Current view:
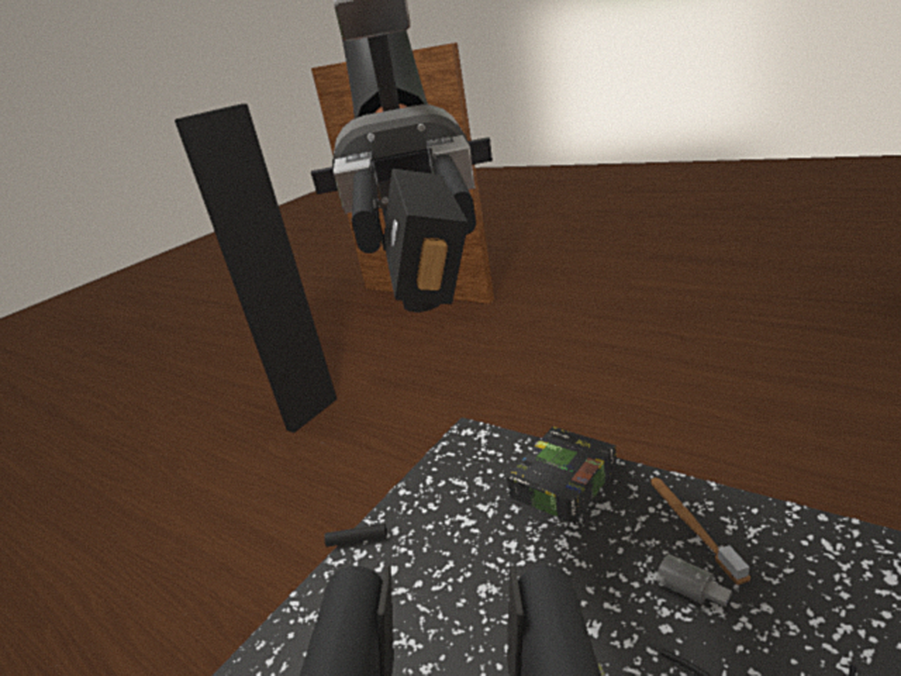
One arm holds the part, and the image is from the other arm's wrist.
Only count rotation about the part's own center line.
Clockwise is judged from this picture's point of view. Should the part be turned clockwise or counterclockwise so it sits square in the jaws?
Counterclockwise
